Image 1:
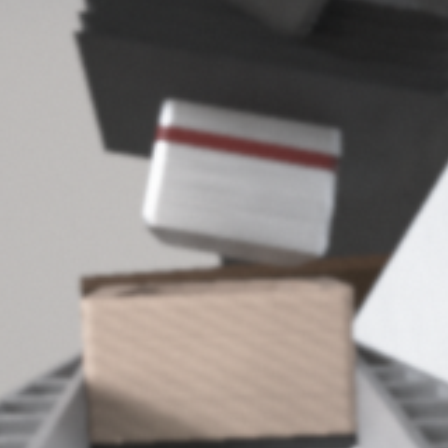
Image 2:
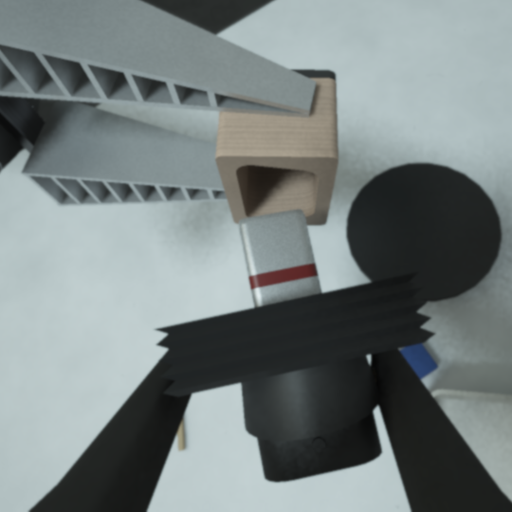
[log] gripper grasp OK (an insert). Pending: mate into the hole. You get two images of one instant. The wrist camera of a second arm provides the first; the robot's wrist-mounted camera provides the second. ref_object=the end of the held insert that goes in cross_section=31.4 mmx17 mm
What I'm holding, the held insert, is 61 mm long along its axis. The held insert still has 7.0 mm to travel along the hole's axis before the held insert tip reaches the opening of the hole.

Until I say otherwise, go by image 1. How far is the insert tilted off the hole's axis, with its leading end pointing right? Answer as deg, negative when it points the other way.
-11.7
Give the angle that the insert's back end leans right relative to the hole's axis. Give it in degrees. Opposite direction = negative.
11.7
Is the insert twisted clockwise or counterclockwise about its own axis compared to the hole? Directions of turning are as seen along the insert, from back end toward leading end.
Counterclockwise
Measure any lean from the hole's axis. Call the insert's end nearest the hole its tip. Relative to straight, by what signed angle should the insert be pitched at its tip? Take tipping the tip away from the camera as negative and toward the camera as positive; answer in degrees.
-13.2°
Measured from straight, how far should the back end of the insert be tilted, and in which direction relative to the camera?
13.2°, toward the camera
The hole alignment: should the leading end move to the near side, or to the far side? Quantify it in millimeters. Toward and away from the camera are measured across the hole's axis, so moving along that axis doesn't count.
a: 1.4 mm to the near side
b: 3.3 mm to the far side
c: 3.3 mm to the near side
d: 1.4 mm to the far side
d
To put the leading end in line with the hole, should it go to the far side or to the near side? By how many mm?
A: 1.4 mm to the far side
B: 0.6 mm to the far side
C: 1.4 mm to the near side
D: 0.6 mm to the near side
A
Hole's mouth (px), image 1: (216, 287)
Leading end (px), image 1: (230, 248)
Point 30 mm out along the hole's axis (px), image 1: (209, 118)
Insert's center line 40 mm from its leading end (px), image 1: (264, 39)
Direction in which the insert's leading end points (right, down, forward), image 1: [-0.17, 0.97, -0.20]
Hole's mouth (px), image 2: (278, 196)
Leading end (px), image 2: (273, 222)
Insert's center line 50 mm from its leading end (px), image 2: (312, 406)
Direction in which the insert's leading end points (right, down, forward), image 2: [-0.21, -0.96, 0.17]
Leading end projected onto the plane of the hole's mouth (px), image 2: (274, 200)
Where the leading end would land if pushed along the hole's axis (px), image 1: (231, 287)
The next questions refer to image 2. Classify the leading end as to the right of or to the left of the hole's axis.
Left
